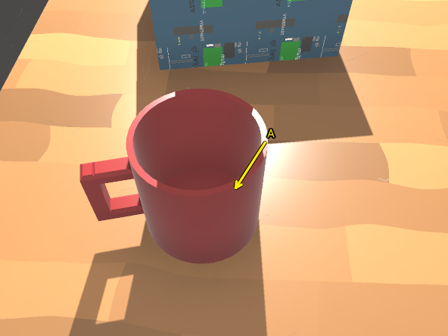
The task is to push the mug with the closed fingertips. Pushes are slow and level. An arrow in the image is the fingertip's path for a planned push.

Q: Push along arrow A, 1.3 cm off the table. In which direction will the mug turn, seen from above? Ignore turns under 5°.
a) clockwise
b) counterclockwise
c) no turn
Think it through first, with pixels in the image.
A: The push goes from (265, 142) to (235, 188).
In the image, it goes mostly down.
The center of mass is at (190, 186). Projected to the push's height, it's at (192, 203).
The push's line passes right of the center of mass.
Pushing down, right of the center of mass, turns it clockwise.
Answer: a
